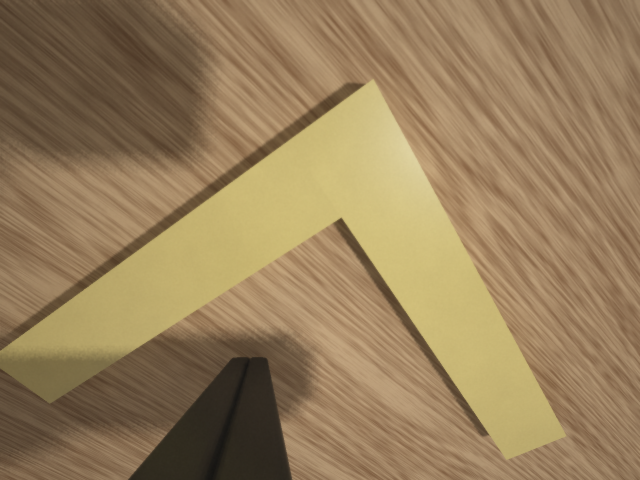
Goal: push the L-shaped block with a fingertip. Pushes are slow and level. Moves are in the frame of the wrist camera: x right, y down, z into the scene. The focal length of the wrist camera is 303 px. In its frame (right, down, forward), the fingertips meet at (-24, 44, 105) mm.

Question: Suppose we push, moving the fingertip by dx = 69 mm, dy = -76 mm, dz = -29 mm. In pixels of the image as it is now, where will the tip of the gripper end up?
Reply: (503, 111)

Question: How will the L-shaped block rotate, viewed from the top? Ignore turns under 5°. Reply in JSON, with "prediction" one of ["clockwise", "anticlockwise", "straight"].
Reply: {"prediction": "straight"}
